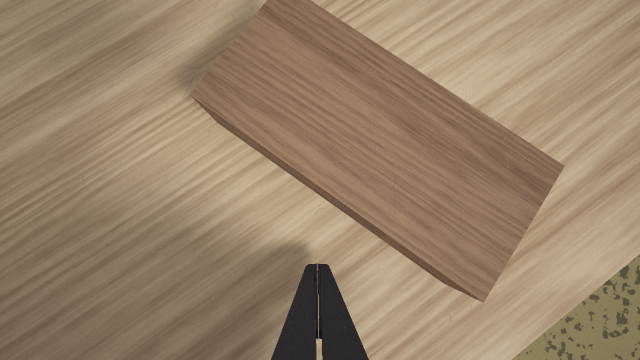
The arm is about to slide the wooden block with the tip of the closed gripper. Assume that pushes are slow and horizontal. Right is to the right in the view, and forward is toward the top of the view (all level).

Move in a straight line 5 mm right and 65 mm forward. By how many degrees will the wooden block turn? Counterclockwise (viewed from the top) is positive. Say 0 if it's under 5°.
-25
